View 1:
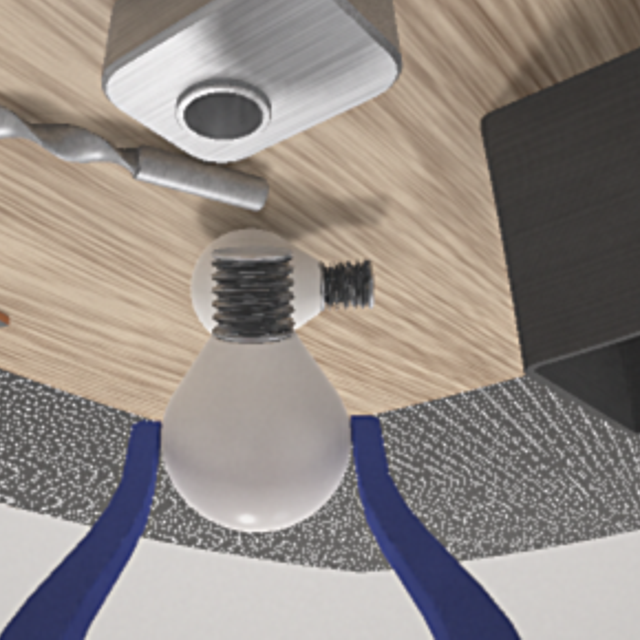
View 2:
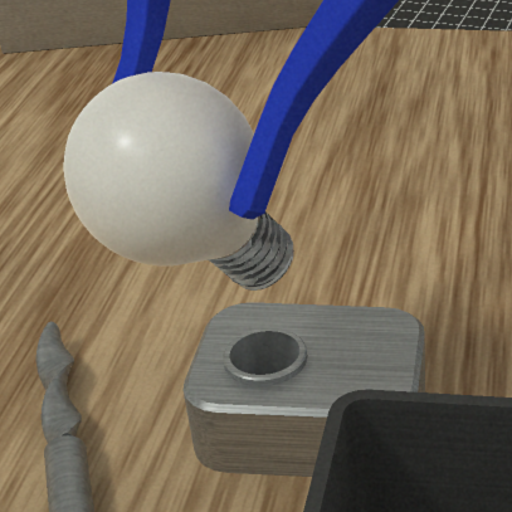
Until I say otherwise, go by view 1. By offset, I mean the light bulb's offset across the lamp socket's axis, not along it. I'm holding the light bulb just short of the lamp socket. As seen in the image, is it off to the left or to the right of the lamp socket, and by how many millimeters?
To the right, 6.3 mm

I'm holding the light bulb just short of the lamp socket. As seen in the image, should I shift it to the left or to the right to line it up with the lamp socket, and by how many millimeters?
To the left, 6.3 mm

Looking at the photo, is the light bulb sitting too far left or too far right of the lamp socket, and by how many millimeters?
Too far right, 6.3 mm

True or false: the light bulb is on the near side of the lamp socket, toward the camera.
False

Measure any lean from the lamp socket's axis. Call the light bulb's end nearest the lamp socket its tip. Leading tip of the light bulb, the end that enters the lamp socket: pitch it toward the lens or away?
Away

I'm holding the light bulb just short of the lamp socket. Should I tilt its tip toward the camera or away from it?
Away from the camera.
